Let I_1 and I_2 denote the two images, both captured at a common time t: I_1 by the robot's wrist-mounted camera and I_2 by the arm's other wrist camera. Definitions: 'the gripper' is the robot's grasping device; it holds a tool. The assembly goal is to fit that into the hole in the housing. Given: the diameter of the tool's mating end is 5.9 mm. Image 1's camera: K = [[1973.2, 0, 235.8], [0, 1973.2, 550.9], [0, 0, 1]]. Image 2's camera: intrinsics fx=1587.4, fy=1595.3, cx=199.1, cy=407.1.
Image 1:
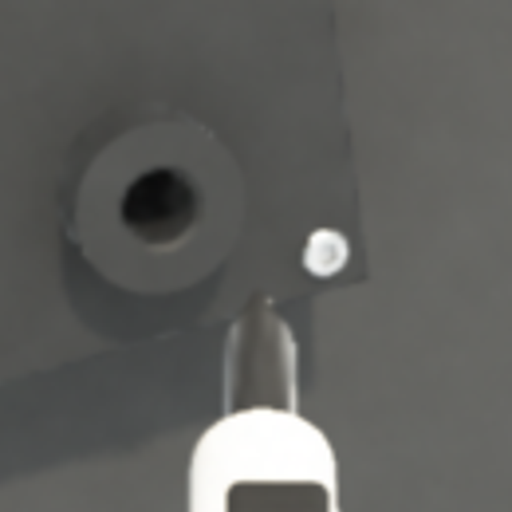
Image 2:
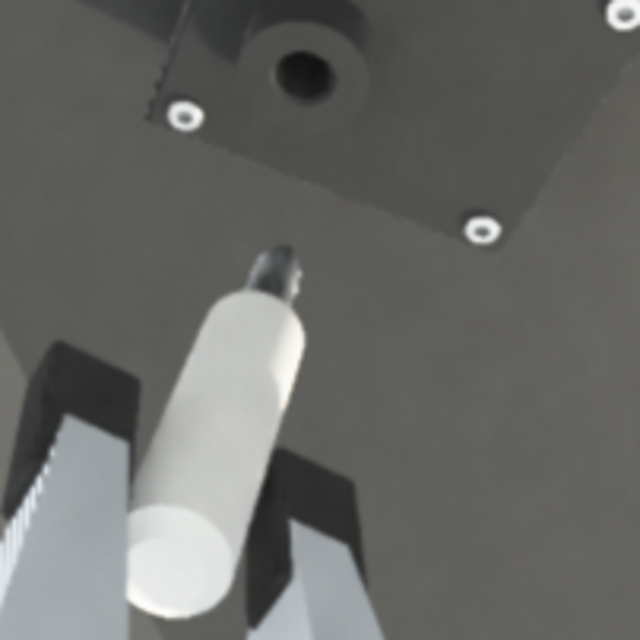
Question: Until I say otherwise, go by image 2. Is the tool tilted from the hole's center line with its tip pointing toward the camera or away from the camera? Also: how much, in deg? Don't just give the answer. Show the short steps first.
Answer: If it were straight, the tool would be seen about 43° from end-on
It's seen about 23° from end-on
Its back end leans 43 - 23 = 20° toward the camera, so its tip points away from the camera
=> away, 20°
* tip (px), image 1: (258, 292)
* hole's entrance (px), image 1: (161, 209)
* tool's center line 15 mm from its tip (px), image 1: (260, 381)
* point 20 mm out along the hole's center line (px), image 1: (219, 268)
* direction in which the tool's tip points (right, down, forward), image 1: [0.00, -0.61, 0.79]
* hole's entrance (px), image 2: (302, 78)
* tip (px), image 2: (286, 246)
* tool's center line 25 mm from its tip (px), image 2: (257, 326)
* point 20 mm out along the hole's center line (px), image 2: (282, 168)
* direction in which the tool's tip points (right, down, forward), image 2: [0.18, -0.45, 0.87]
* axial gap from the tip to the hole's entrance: 34.6 mm
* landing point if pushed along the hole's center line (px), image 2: (322, 82)
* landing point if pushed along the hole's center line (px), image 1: (151, 186)

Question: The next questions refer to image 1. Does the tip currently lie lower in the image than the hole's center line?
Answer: no
